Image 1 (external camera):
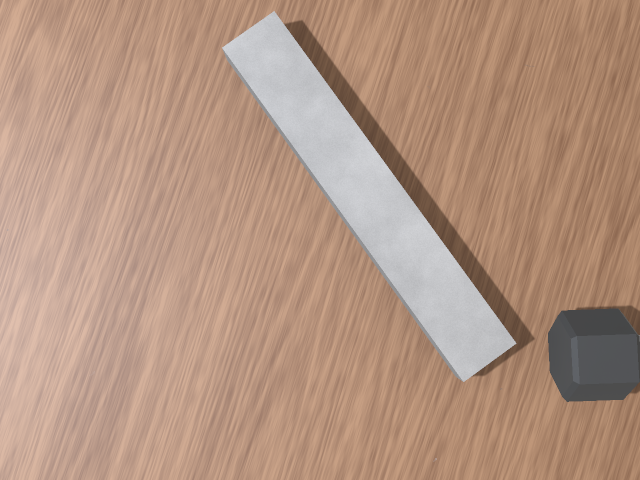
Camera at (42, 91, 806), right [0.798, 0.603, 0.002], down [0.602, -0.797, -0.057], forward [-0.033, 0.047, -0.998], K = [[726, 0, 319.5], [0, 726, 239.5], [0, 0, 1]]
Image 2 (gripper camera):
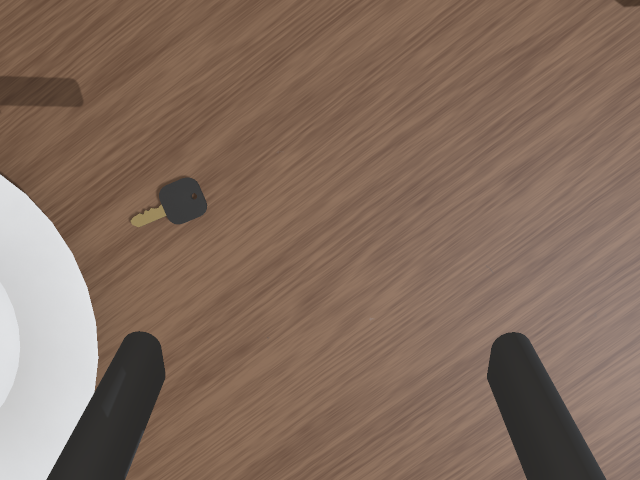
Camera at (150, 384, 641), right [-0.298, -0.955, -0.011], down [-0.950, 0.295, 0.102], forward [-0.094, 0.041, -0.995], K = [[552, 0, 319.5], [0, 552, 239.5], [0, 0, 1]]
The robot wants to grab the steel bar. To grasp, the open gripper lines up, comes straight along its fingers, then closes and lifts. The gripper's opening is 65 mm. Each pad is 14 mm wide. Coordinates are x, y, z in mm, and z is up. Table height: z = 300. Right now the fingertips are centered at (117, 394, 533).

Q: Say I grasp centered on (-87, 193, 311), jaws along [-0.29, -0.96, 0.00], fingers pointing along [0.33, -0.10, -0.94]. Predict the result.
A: It swings in the fingers, since they grip too far from its center of mass.
